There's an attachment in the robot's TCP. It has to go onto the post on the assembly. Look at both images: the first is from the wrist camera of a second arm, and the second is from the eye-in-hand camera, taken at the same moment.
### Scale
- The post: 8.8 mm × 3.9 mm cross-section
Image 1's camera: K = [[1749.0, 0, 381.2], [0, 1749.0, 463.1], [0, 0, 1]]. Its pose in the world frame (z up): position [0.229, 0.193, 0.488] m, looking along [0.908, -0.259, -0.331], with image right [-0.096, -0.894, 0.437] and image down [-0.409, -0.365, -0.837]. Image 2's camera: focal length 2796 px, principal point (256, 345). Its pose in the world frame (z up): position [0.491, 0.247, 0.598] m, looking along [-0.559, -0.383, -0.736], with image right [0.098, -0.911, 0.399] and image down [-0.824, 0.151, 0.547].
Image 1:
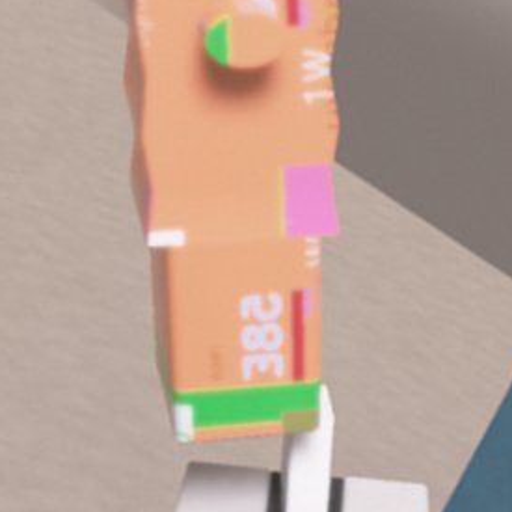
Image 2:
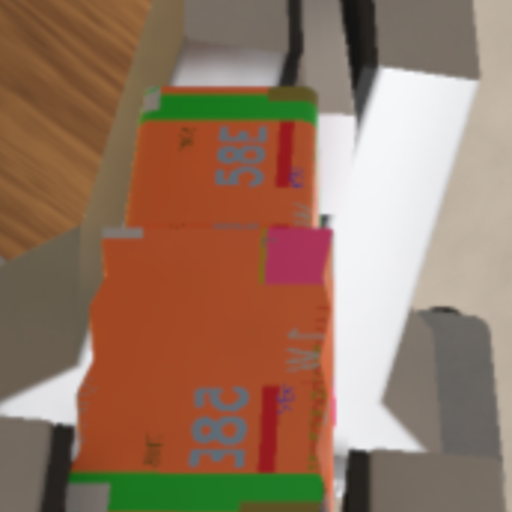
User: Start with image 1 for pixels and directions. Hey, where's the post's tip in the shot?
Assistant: (309, 401)
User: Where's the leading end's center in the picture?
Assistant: (236, 396)
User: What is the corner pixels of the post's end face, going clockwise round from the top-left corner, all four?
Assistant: (285, 384), (325, 385), (333, 420), (292, 419)
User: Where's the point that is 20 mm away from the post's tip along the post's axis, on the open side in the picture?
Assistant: (323, 196)
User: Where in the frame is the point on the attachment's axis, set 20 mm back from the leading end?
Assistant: (229, 190)
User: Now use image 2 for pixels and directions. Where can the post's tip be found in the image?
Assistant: (326, 164)
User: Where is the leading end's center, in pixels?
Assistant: (233, 185)
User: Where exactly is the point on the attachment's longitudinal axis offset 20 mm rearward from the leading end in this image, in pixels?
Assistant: (219, 342)
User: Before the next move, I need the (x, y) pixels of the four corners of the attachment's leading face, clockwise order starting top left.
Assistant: (141, 84), (318, 84), (320, 282), (152, 281)
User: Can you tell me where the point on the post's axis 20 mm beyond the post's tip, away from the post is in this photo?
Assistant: (342, 309)
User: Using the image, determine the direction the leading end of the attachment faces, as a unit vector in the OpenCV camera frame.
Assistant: [0.04, -0.60, 0.80]
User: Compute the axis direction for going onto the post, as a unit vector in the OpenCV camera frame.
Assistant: [-0.04, -0.56, 0.82]
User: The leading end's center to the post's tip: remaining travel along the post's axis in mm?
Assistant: 1.0 mm
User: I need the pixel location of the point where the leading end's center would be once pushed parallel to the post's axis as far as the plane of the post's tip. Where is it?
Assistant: (233, 178)
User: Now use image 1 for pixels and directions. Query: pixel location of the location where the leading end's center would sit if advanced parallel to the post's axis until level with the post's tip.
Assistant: (235, 406)
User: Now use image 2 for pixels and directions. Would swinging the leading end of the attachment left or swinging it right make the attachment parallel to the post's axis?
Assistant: left
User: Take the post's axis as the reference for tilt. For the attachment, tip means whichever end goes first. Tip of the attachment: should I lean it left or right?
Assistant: Left.
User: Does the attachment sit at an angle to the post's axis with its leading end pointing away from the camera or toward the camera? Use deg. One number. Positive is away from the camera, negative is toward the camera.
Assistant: -2
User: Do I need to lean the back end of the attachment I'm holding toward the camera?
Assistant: Yes.
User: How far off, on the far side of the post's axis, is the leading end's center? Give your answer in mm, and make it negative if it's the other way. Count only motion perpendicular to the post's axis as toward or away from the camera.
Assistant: +0.5
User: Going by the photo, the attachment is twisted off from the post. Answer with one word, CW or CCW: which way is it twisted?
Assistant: CCW
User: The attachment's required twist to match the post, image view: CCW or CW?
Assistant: CW
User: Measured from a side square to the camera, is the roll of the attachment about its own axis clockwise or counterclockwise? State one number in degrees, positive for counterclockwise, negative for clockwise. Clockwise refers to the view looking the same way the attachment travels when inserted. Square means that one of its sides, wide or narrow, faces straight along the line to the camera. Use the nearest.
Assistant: +6
